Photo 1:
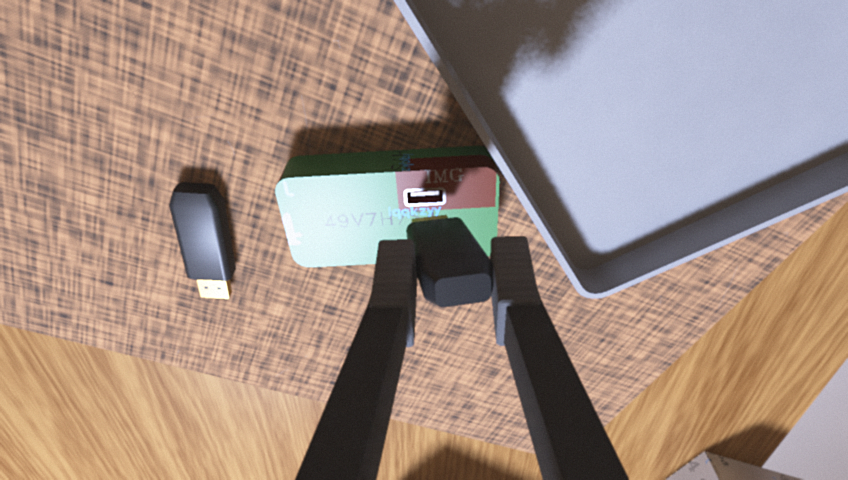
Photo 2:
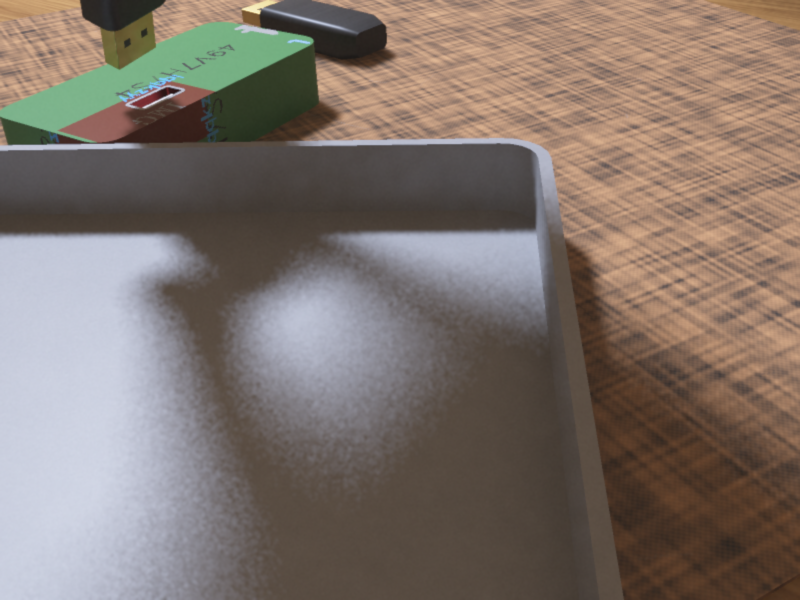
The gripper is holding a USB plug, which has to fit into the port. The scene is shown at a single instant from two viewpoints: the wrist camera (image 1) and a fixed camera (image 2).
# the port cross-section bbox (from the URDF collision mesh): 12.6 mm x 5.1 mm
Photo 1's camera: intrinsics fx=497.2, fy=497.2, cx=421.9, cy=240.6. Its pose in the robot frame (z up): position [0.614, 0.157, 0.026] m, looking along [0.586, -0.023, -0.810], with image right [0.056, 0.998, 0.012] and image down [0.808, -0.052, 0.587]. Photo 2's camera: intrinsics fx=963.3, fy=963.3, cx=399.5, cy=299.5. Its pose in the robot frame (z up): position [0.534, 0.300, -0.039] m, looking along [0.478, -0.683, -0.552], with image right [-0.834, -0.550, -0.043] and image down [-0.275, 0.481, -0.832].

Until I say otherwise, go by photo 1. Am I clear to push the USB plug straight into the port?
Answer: No. Swing the USB plug's rear end 7.9° left and 15.5° farther from the camera, pivoting on its tip. Move the USB plug 1.2 mm left and 4.2 mm closer to the camera. Then push it straight in.
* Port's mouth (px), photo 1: (424, 197)
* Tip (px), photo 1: (429, 222)
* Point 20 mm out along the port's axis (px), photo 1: (425, 229)
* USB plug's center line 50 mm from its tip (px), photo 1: (461, 286)
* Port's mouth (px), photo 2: (155, 97)
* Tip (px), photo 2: (131, 55)
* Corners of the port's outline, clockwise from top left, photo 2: (128, 104), (167, 86), (182, 90), (143, 108)
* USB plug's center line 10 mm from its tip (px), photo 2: (126, 17)
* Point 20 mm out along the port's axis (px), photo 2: (139, 12)
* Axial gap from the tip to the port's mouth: 9.8 mm
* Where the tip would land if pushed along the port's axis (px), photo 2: (139, 96)
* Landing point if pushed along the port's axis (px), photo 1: (428, 207)
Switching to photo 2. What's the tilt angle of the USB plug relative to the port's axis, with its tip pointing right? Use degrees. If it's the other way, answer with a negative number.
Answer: -3.5
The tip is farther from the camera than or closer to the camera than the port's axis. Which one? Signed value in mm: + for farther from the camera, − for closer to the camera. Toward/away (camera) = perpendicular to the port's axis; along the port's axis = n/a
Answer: 2.5
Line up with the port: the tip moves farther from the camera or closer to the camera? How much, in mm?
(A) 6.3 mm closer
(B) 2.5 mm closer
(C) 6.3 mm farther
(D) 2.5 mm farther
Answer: B
